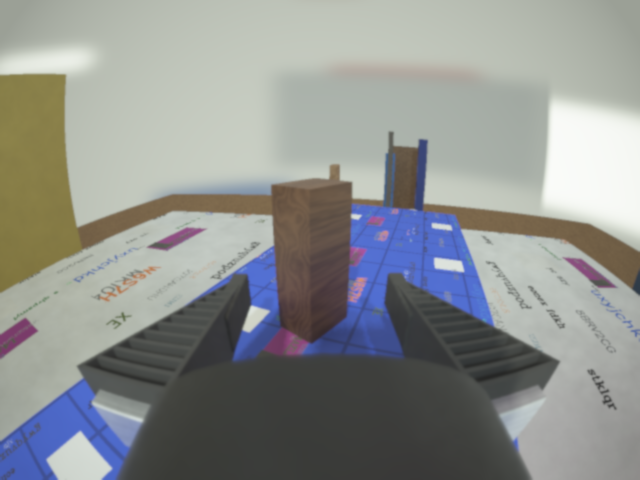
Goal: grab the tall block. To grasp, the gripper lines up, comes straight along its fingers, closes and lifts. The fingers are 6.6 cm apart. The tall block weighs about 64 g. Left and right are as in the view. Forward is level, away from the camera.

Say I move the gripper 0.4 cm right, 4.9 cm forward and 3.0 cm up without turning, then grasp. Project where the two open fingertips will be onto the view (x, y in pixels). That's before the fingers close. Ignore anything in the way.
(270, 206) and (377, 206)

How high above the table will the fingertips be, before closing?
8.1 cm

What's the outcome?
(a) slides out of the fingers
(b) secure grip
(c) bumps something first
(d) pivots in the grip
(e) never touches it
b
